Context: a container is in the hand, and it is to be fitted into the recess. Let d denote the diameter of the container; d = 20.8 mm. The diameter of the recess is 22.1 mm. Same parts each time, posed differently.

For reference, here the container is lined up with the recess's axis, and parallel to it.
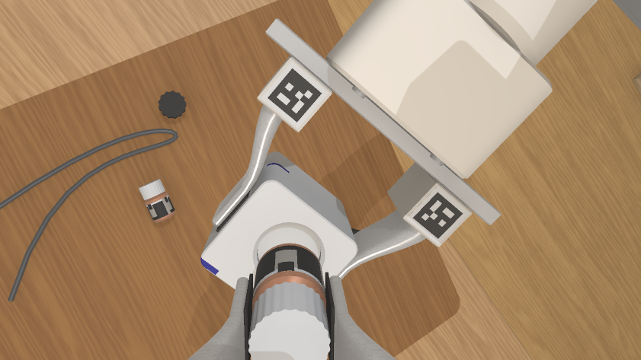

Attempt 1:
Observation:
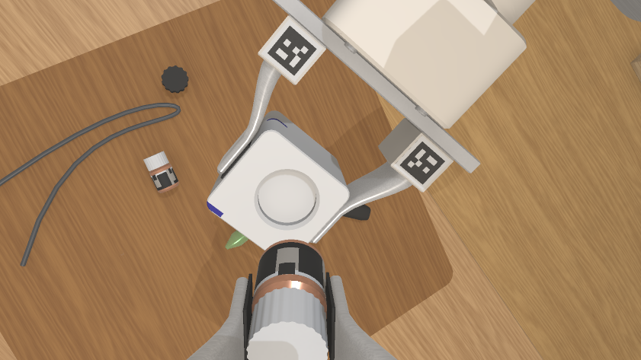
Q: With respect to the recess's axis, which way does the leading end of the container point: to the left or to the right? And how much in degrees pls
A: Right, 2 degrees
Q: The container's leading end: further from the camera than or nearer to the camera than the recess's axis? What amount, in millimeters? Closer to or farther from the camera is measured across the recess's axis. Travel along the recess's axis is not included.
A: Further, 10.2 mm
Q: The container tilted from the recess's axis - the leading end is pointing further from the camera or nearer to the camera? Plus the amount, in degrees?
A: Nearer, 6 degrees
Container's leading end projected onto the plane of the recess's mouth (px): x=291, y=225
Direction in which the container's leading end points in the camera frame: [0.00, -0.35, 0.94]

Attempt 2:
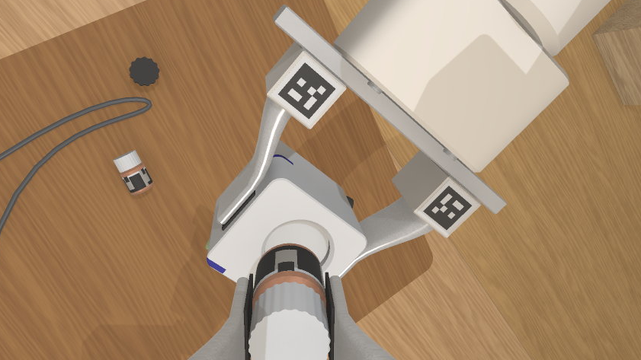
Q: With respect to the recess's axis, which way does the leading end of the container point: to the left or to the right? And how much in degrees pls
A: Right, 4 degrees
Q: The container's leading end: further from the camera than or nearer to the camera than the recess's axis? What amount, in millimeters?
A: Further, 1.4 mm
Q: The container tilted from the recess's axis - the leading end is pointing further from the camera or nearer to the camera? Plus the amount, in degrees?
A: Further, 7 degrees
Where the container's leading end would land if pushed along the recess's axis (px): x=287, y=257
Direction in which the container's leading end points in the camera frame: [-0.04, -0.22, 0.98]

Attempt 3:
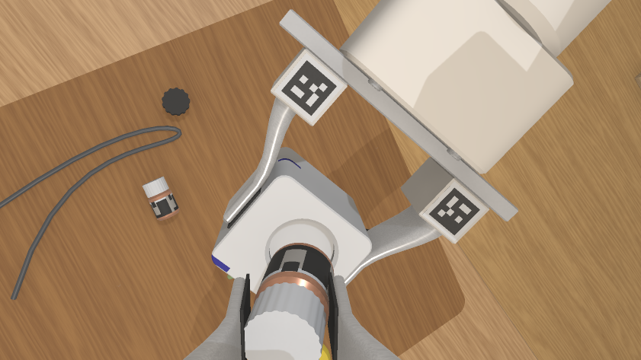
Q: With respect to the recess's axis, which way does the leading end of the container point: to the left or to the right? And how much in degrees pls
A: Right, 10 degrees
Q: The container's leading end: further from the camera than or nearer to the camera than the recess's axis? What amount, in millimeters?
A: Further, 2.1 mm
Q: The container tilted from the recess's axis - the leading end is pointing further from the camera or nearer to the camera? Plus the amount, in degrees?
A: Nearer, 1 degree
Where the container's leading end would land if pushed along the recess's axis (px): x=301, y=258
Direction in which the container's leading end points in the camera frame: [0.13, -0.24, 0.96]

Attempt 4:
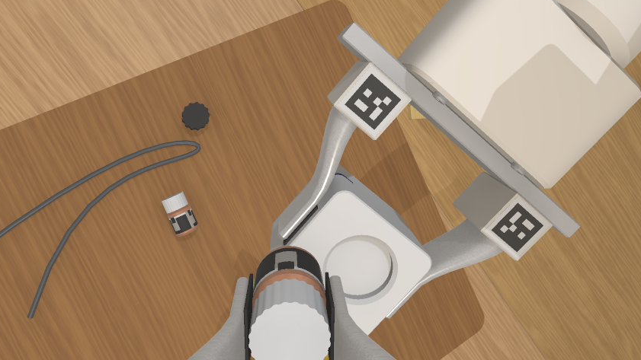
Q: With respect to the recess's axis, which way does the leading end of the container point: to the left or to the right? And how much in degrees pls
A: Left, 1 degree
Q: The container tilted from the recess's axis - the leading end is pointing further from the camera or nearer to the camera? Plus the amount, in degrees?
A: Further, 3 degrees
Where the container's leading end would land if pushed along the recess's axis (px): x=288, y=272
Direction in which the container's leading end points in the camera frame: [-0.05, -0.14, 0.99]

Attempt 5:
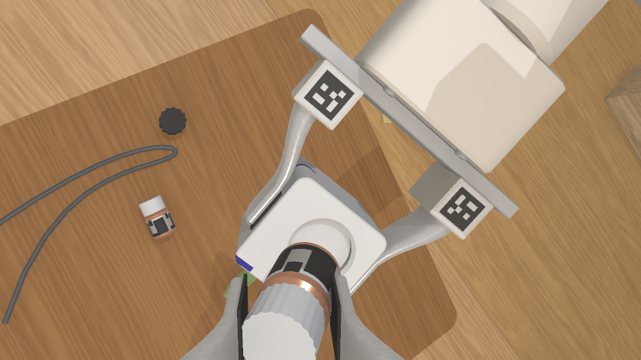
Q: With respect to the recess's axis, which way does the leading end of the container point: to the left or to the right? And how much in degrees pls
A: Right, 20 degrees
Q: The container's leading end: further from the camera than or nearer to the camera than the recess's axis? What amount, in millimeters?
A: Nearer, 2.2 mm
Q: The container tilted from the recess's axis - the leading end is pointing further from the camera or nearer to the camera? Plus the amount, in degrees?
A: Nearer, 1 degree
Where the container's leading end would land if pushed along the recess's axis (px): x=305, y=249
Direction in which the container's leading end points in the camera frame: [0.23, -0.26, 0.94]

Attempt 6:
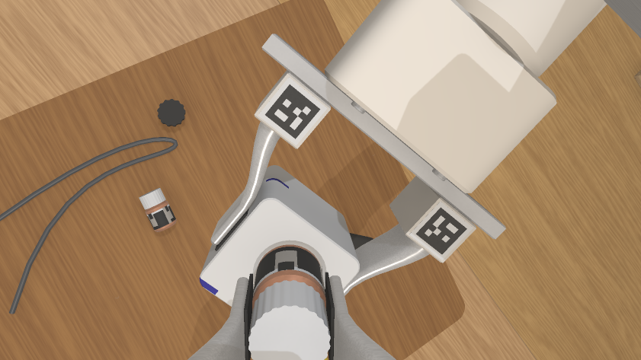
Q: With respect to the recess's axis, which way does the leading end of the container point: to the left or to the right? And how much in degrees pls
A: 0 degrees
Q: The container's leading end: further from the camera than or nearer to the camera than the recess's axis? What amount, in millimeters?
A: Nearer, 3.8 mm
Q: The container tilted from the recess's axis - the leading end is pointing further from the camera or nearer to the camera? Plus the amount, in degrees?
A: Further, 2 degrees
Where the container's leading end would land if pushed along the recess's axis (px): x=289, y=264
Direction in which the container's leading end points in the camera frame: [-0.04, -0.18, 0.98]

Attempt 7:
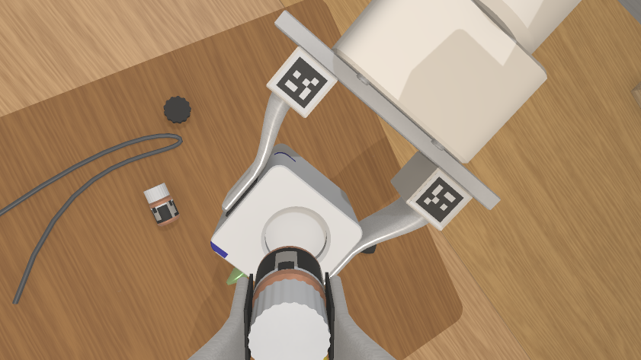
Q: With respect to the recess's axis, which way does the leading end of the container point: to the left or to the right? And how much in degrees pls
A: 0 degrees
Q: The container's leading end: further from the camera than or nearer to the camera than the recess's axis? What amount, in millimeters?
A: Further, 5.1 mm
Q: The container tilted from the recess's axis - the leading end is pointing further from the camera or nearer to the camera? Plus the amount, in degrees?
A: Further, 2 degrees
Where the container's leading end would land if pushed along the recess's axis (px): x=289, y=253
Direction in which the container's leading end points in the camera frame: [-0.04, -0.14, 0.99]
